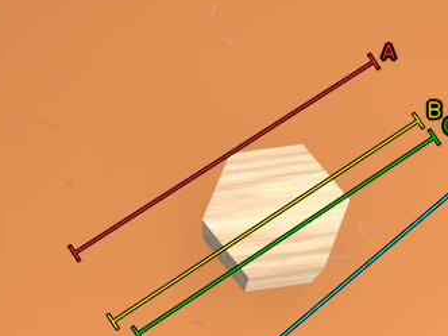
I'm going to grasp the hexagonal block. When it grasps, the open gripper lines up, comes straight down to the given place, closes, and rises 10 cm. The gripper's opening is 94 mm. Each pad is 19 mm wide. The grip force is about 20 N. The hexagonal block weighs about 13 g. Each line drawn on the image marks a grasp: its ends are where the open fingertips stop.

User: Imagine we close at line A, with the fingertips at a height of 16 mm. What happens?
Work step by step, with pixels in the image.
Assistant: Open fingertips: (74, 253) and (373, 61)
Way in: clear.
The fingers overlap it by 9 mm from their tips.
They meet a corner or a slope.
That's too steep for friction to hold.
Answer: It slips out as the fingers close.
